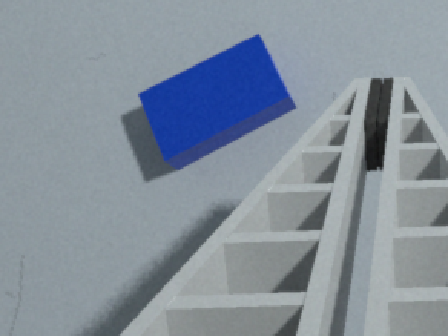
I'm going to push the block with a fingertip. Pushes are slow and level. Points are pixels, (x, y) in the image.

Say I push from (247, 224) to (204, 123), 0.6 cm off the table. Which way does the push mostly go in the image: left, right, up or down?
up

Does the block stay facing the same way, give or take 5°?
No
